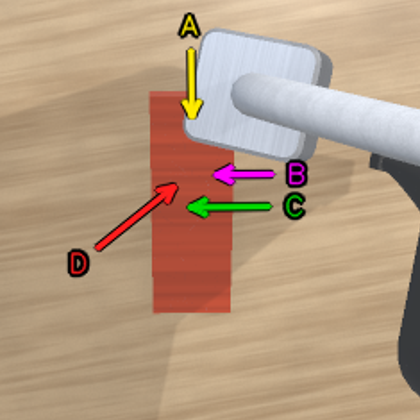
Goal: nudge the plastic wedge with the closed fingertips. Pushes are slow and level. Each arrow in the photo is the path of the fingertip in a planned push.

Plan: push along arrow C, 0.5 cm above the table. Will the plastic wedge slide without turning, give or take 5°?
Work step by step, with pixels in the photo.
The push goes from (268, 206) to (191, 207).
In the photo, it goes mostly left.
The center of mass is at (191, 172).
The push's line passes below the center of mass.
Pushing left, below the center of mass, turns it clockwise.
Answer: No.
